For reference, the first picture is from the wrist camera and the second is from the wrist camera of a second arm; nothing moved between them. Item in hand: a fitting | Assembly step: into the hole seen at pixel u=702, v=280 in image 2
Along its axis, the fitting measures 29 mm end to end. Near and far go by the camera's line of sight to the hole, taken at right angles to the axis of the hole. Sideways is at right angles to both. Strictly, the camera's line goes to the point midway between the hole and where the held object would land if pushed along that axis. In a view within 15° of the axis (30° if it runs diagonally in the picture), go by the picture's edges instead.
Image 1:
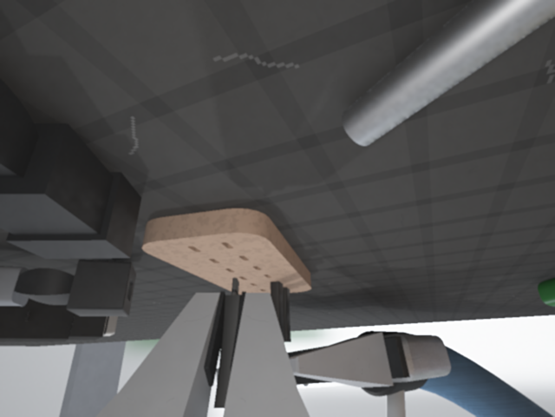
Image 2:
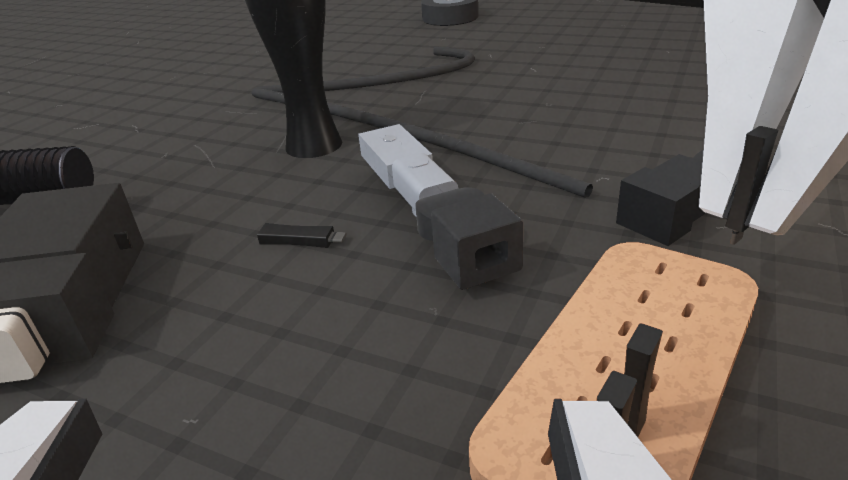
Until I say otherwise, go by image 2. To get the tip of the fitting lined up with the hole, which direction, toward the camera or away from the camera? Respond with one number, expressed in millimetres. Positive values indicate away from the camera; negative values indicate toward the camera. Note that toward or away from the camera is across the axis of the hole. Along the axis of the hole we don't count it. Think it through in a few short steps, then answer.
Image 2: tip at (736, 240), hole at (702, 280)
Image 1: tip at (236, 280), hole at (227, 245)
Let g be the gap along the axis, d the offset away from image 2's camera, and s the offset to the right in image 2
s ≈ 5.4 mm
In image 2 it looks 11.7 mm out along the axis: 0.81 g + 0.58 d - 0.01 s = 11.7
In image 1 it looks 9.3 mm out along the axis: 0.95 g - 0.27 d - 0.16 s = 9.3
Solving: g = 11.8 mm, d = 3.8 mm
Answer: -3.8
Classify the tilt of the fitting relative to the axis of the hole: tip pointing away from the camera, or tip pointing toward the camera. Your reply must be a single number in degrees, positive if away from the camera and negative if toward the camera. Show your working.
If it were straight, the fitting would be seen about 58° from end-on
It's seen about 62° from end-on
Its back end leans 62 - 58 = 4° away from the camera, so its tip points toward the camera
Answer: -4
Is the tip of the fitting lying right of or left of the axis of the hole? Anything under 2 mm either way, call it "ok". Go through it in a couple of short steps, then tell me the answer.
Tip at (736, 240), hole at (702, 280)
Gap along the axis ≈ 11.7 mm
Pushed straight in, it lands at (726, 277)
Its miss has a component of 22.6 px right
Scale that way ≈ 4.15 px/mm
Offset = 22.6 / 4.15 = 5.4 mm
Answer: right
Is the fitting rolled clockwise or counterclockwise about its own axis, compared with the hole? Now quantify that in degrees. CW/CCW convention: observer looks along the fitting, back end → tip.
clockwise, 13°
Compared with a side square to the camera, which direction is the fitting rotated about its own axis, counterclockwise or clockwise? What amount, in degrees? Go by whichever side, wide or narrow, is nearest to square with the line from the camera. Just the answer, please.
clockwise, 19°
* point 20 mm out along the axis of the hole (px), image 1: (223, 314)
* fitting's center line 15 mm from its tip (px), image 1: (231, 339)
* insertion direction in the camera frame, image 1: [-0.03, -0.91, 0.42]
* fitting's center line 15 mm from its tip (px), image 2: (748, 187)
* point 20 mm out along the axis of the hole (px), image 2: (717, 216)
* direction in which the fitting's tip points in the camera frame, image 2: [0.05, 0.86, 0.50]
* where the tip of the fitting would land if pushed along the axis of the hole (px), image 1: (237, 239)
